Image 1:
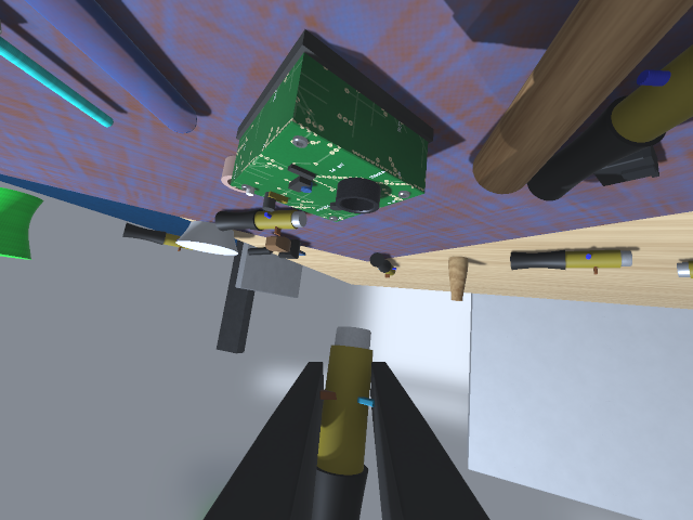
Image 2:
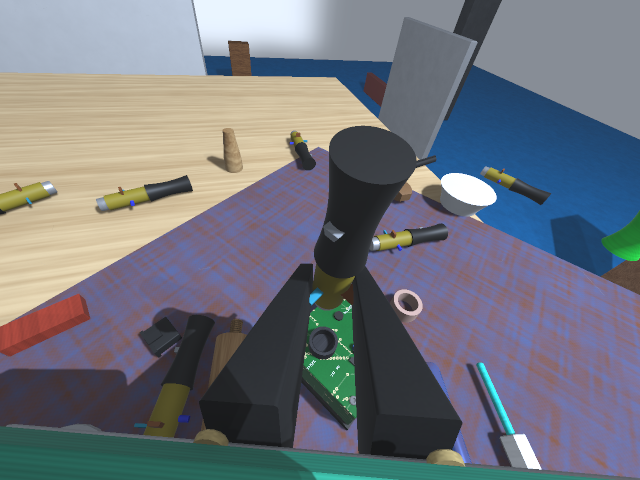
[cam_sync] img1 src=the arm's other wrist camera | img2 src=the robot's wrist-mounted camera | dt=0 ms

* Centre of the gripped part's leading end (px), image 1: [354, 329]
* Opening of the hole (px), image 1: [357, 205]
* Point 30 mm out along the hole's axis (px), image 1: [348, 284]
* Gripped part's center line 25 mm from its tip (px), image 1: [345, 408]
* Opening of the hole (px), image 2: [323, 340]
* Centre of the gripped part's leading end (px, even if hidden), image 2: [326, 297]
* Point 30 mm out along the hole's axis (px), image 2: [330, 316]
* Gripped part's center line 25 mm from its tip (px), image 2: [334, 274]
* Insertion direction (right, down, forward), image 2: [-0.10, 0.68, 0.73]
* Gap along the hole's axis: 45 mm
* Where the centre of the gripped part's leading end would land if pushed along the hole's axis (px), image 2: [317, 337]
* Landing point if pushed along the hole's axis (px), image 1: [366, 207]
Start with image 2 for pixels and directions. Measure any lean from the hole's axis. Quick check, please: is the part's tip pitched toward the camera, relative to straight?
No
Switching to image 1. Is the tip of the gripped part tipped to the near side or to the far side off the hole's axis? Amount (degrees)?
Far side, 9°
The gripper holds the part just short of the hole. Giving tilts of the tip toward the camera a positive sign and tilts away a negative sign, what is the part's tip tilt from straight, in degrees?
-9°
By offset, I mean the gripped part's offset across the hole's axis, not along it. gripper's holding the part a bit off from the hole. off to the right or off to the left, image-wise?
to the right
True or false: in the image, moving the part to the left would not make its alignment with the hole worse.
True
